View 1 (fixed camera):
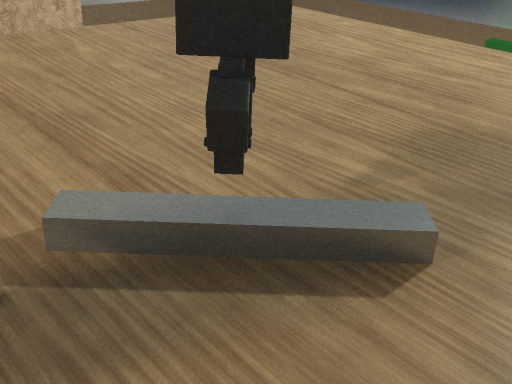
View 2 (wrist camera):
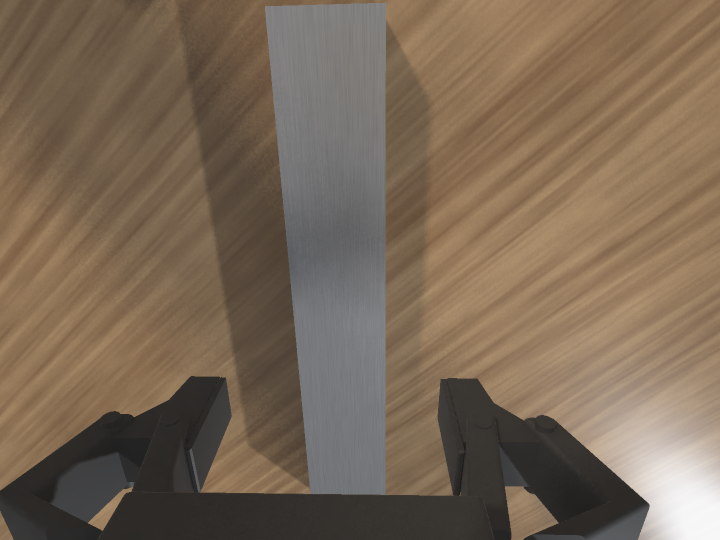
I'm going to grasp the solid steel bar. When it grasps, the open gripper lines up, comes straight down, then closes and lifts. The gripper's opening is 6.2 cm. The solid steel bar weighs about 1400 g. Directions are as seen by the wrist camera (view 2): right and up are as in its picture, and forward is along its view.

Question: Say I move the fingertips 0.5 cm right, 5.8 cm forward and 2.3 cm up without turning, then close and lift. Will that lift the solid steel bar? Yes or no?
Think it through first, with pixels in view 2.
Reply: Open fingertips: (281, 304) and (426, 305)
Their height above the table: 0.3 cm
Way in: clear.
The fingers overlap it by 2.0 cm from their tips.
Width at the pads: 3.5 cm
Once gripped, the pads press on it head-on.
Weight: about 1400 g
Center of mass: (342, 323), 0.4 cm horizontally from the middle of where it's gripped
The pads can hold that.
Answer: Yes

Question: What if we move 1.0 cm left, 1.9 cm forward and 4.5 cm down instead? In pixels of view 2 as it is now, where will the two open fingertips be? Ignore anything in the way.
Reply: (216, 513) and (399, 515)

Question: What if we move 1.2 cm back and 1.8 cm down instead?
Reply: (216, 477) and (446, 480)

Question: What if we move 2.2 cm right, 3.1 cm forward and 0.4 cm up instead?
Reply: (314, 360) and (483, 362)

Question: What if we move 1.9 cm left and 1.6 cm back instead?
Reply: (138, 414) and (377, 416)

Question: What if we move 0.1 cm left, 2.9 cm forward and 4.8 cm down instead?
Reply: (249, 505) and (420, 508)
